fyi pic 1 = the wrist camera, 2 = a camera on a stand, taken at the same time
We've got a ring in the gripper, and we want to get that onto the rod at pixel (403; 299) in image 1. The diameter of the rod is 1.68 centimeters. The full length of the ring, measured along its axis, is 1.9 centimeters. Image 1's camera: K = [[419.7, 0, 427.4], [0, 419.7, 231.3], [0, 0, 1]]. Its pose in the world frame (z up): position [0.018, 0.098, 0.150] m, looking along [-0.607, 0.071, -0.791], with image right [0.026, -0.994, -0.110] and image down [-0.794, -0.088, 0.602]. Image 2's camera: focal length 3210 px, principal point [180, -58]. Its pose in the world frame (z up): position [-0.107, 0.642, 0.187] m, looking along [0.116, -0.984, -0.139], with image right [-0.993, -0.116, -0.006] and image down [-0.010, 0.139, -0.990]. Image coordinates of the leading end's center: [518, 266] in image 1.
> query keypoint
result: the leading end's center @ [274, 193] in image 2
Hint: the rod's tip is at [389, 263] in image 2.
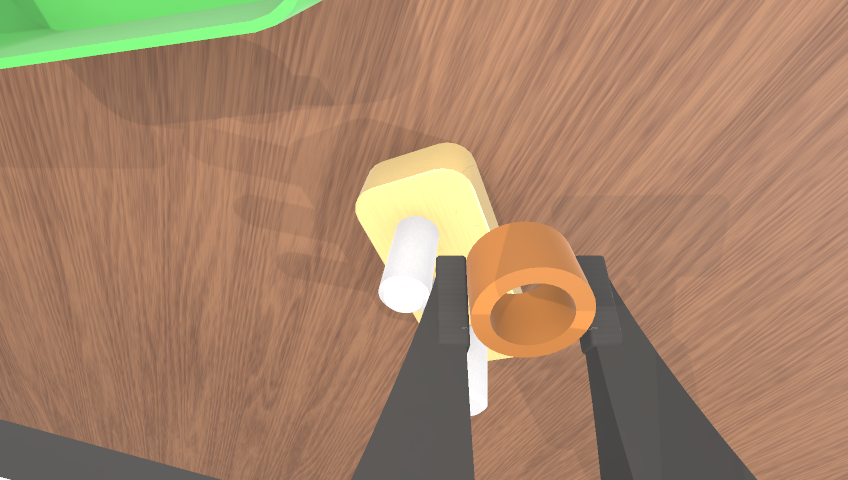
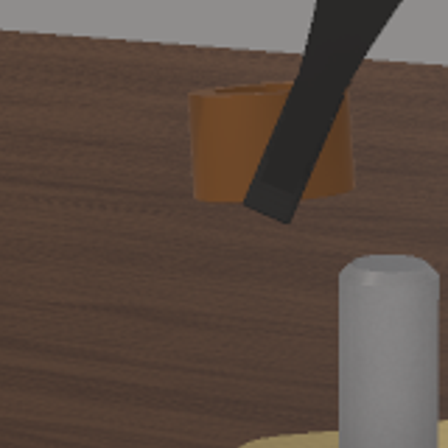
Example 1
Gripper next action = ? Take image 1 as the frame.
Tilt the ring's rear end 6° to the left and 4° away from the viewer, pivoting on its leading end. Shift the ring 3.3 cm to the left and 2.2 cm away from the viewer. Then push it straight on.
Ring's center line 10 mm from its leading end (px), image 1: [525, 290]
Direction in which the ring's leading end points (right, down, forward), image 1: [0.00, -0.55, 0.84]
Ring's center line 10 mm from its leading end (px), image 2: [270, 138]
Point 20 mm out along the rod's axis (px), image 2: [389, 146]
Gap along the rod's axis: 0.4 cm
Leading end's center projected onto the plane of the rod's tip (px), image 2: [274, 217]
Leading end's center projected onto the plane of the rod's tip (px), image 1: [517, 255]
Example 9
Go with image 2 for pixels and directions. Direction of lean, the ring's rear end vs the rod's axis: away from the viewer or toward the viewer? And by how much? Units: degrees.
6° away
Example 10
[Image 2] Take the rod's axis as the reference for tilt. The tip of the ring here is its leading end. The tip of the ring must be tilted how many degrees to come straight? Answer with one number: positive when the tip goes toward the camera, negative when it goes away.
-6°
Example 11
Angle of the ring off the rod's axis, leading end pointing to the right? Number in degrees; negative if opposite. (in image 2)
4
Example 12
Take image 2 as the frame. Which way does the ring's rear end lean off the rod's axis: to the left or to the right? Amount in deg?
4° left
